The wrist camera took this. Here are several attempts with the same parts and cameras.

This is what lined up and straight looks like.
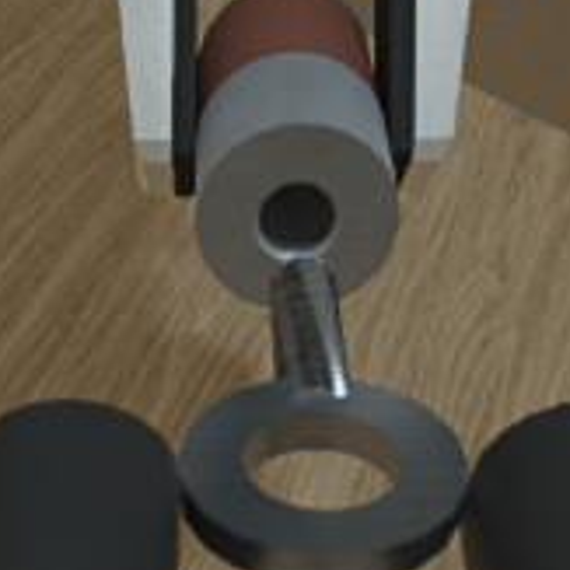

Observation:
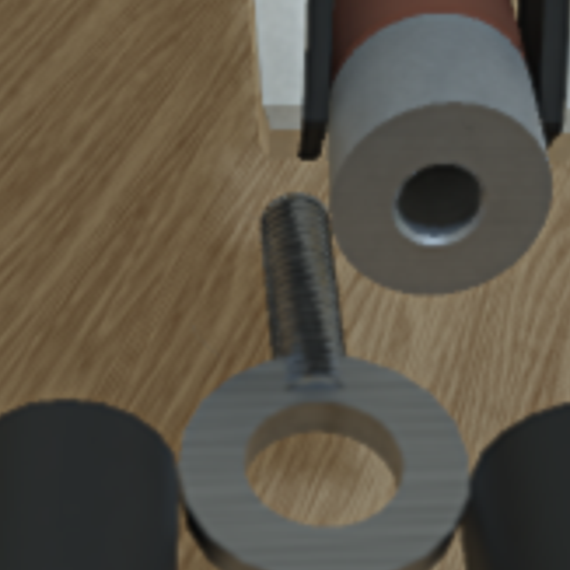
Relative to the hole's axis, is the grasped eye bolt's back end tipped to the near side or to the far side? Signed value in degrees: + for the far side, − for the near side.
9.6

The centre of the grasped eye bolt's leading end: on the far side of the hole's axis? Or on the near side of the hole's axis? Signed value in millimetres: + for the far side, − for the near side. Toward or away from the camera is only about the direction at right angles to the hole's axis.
-3

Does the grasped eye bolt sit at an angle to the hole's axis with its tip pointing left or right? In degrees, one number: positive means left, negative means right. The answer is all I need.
3.1

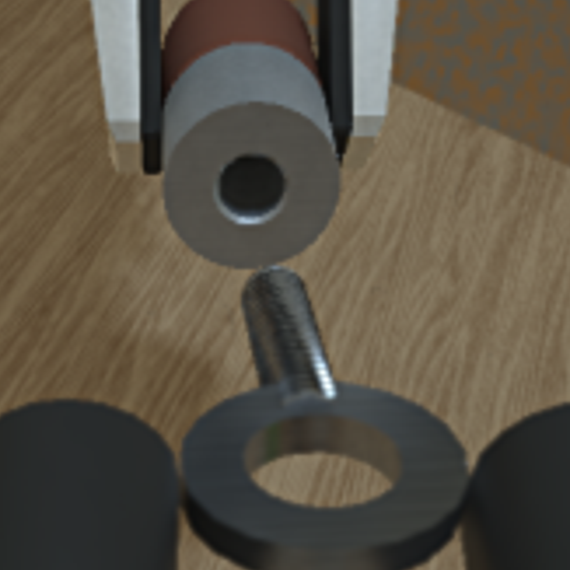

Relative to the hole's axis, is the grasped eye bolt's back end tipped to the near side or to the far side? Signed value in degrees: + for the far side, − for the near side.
-0.9

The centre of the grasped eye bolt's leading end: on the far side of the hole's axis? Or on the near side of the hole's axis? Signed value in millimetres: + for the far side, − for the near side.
-4

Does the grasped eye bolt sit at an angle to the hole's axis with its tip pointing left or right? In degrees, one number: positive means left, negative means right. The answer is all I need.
3.8

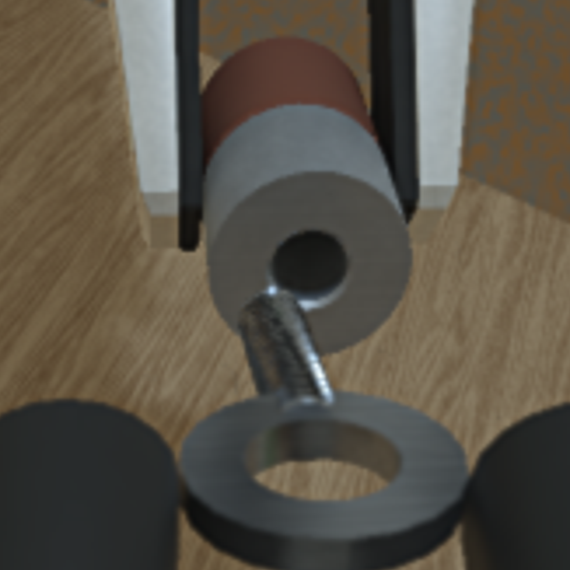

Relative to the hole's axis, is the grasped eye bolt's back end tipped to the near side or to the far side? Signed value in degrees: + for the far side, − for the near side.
-3.2

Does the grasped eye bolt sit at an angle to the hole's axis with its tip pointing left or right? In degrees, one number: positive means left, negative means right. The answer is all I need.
4.1

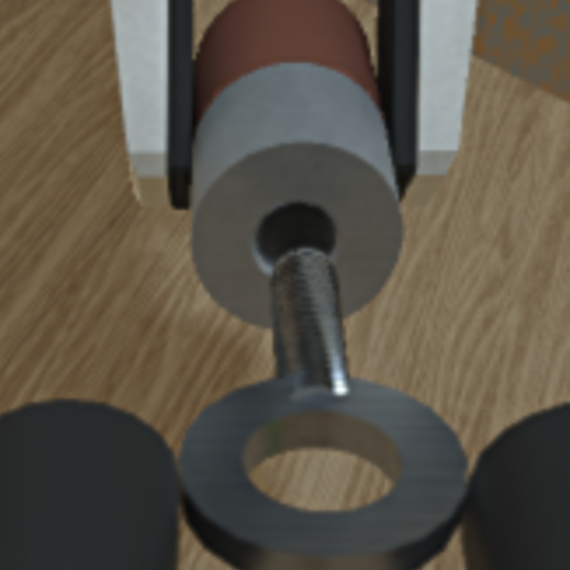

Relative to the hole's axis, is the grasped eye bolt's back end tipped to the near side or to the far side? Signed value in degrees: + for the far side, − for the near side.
-0.1

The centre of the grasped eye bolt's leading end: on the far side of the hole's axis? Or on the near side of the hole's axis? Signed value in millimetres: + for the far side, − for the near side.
0

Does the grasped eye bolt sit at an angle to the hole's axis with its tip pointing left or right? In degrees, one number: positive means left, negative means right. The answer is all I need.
0.0

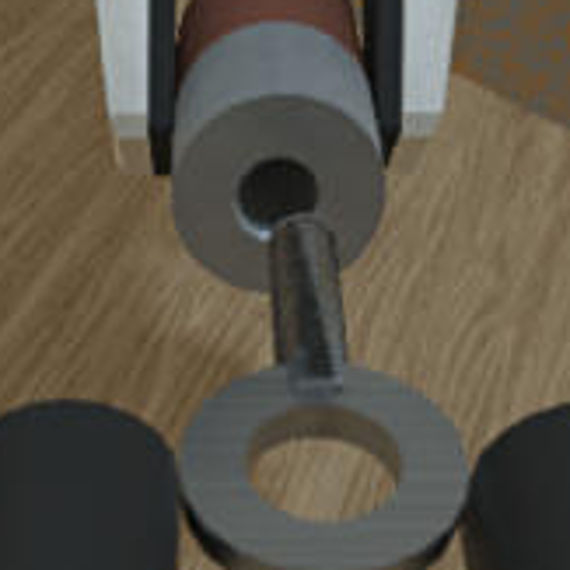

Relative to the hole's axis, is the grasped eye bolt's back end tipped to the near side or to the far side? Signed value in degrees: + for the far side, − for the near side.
8.9

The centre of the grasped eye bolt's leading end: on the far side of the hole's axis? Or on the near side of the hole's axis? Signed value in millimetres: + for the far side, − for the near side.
0

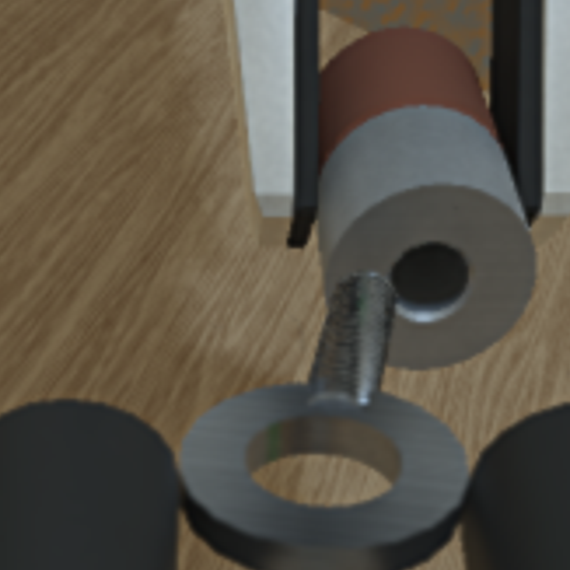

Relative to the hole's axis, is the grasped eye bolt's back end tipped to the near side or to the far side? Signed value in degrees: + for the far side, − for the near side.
-5.7

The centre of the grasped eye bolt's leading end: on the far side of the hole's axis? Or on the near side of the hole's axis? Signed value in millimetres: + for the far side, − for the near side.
-2

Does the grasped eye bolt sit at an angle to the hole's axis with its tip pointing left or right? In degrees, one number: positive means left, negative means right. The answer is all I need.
-10.4
